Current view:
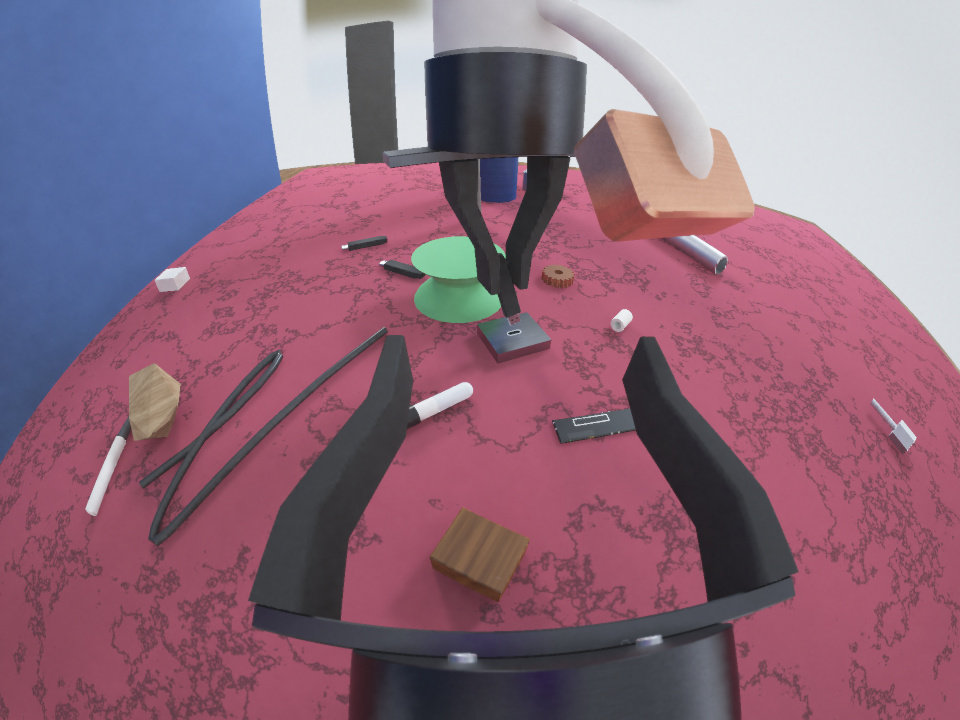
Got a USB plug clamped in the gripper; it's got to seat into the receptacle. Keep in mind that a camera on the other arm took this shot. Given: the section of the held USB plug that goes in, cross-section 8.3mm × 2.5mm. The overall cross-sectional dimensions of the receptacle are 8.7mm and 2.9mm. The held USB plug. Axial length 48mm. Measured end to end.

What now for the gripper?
Tilt the USB plug's upper end 19° to the right and 8° toward the viewer, pivoting on its tip. Twist it 2° anticlockwise, as seen from its upper end. Then push it straight in.
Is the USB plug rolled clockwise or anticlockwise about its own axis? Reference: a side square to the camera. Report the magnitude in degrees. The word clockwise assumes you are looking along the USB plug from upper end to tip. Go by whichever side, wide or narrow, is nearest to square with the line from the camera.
Hard to tell from this view: probably between 12° anticlockwise and 44° anticlockwise. A closer look or another angle would help.
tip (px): [515, 322]
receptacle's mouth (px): [514, 332]
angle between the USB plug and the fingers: 17°
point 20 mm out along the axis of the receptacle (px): [516, 308]
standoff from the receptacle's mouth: 8.1 mm
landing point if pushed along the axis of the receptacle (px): [514, 332]
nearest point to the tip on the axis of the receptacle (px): [515, 322]
